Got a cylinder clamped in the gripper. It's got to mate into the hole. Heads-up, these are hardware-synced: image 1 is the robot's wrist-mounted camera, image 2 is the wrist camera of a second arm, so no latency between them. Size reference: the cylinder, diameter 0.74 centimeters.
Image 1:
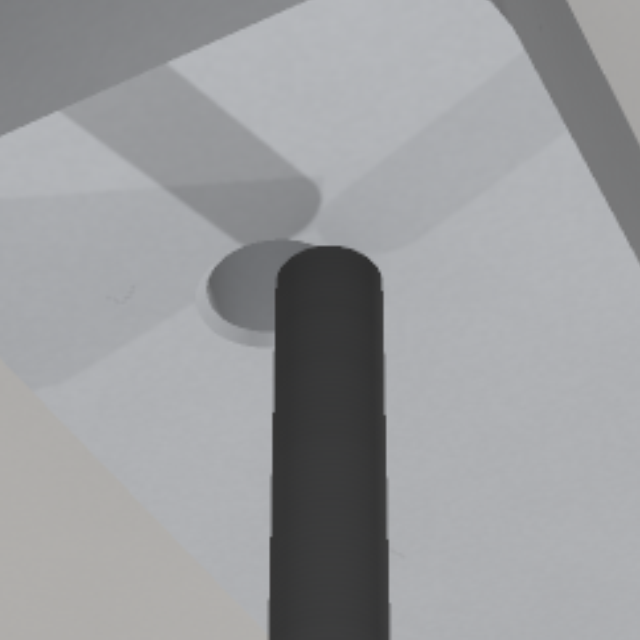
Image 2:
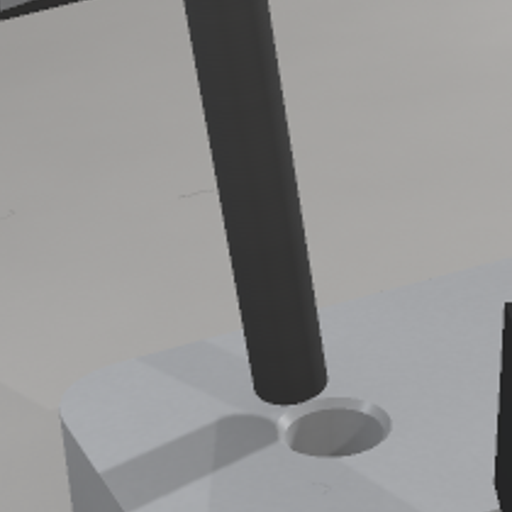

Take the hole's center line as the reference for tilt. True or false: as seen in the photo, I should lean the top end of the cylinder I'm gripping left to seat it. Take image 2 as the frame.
False
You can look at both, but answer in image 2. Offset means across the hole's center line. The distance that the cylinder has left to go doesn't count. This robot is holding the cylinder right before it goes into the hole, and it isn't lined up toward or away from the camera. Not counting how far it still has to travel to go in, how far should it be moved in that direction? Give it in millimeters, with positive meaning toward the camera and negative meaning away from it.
+3.7 mm
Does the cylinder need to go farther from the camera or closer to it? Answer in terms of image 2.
Closer to the camera, by 3.7 mm.
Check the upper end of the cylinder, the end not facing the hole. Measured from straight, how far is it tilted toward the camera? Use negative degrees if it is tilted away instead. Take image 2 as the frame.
6°
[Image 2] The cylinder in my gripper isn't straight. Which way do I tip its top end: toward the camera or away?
Away from the camera.
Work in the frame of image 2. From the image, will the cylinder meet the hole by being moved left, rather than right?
No
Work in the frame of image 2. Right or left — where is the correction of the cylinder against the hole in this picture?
Right
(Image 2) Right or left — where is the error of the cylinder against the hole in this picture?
Left
